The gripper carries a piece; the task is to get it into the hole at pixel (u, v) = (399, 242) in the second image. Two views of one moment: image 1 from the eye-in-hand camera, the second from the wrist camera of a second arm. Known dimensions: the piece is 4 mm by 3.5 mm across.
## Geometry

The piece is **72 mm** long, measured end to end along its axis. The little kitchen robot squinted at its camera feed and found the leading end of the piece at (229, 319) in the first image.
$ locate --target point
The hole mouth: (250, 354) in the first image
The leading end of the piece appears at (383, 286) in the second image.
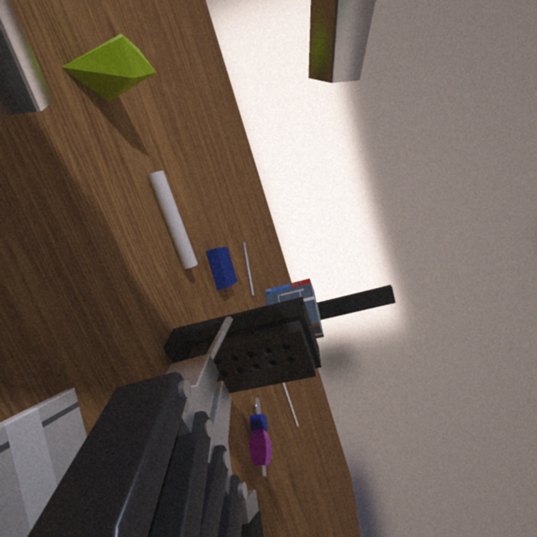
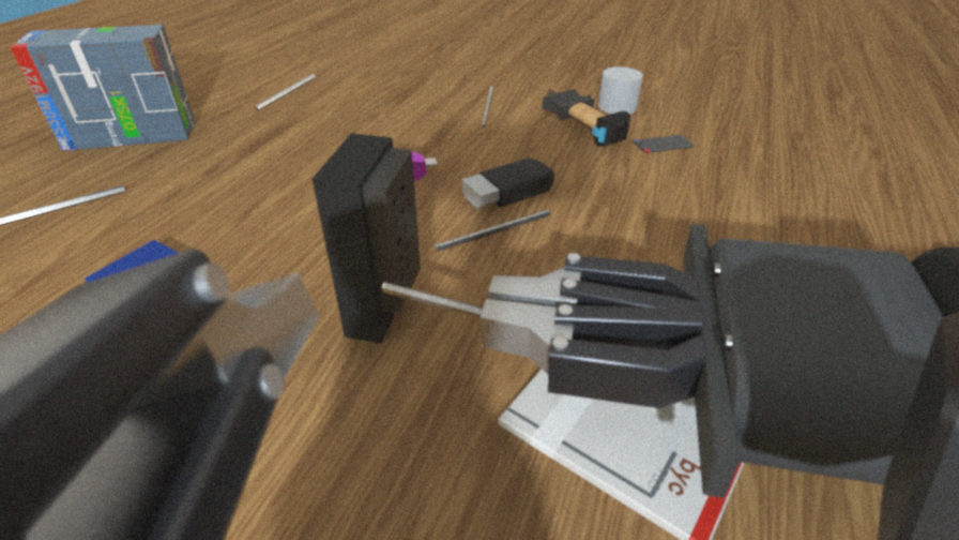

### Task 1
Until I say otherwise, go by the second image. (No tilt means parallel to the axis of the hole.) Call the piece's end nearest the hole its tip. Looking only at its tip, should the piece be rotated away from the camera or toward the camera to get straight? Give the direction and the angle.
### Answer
Away from the camera, 5°
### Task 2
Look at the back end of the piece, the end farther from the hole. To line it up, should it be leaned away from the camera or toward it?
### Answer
Toward it
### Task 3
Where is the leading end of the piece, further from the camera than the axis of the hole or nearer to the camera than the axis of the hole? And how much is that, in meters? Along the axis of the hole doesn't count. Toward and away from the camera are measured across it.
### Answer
0.0176 m nearer
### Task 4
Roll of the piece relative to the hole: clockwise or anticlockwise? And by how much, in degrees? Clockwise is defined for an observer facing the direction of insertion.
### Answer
Hard to tell from this view: probably between 26° clockwise and 13° anticlockwise. A closer look or another angle would help.
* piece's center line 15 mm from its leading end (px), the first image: (219, 339)
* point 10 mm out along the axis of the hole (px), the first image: (248, 368)
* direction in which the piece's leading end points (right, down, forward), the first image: [0.19, -0.45, 0.87]
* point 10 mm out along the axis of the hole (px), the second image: (423, 245)
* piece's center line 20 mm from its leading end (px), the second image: (436, 300)
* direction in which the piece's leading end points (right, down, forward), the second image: [-0.96, -0.25, 0.07]
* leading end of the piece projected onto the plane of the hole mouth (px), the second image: (378, 285)
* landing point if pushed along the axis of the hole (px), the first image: (230, 317)
